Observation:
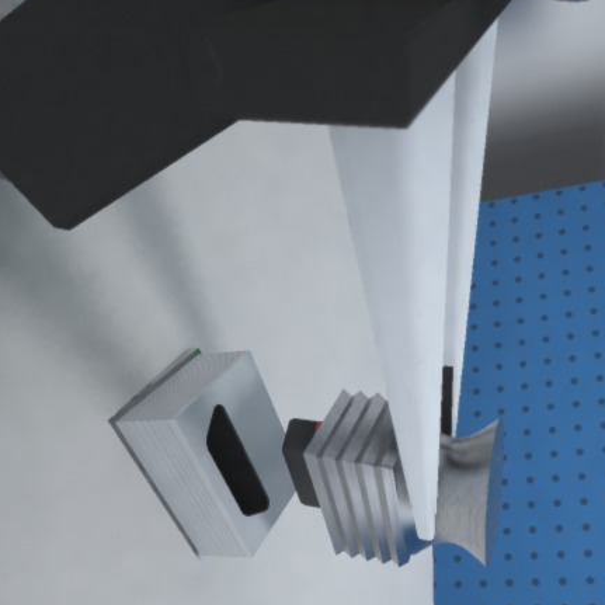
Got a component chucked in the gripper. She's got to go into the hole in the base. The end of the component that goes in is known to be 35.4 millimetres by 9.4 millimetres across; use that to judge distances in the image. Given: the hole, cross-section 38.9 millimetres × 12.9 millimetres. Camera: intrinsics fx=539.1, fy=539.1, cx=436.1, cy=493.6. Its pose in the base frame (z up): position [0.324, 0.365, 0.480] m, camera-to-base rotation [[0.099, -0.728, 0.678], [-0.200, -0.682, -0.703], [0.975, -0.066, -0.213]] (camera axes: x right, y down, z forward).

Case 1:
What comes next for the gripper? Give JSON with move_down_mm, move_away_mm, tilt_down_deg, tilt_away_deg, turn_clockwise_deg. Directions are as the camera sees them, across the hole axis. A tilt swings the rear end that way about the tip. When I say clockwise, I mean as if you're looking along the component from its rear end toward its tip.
{"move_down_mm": -0.3, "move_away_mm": -11.1, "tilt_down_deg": -9, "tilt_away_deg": -4, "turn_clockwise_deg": 7}

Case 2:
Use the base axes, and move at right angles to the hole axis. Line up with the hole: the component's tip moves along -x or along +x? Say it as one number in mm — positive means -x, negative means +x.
8

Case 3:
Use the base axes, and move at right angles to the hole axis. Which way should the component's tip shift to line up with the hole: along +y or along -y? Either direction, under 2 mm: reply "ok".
+y

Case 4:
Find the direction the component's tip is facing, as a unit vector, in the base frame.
[0.16, 0.15, -0.98]

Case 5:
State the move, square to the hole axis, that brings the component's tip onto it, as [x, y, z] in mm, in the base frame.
[-7.7, 7.9, -0.9]

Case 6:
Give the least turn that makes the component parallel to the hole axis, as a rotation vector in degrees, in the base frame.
[-9, 3, -1]

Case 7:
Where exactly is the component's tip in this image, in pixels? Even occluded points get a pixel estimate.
(297, 468)

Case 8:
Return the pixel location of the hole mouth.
(237, 468)

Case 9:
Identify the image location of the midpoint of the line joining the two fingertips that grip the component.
(436, 498)

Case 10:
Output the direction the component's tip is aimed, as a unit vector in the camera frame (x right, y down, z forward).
[-0.97, -0.15, 0.21]

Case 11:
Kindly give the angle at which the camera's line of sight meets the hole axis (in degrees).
53 deg

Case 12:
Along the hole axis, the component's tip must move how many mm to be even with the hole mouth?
14 mm
